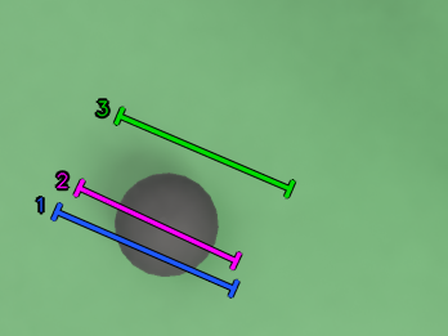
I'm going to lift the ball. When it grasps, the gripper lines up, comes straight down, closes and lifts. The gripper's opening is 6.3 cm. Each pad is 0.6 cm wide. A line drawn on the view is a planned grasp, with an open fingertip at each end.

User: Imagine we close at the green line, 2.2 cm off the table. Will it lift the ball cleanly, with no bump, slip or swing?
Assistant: No.
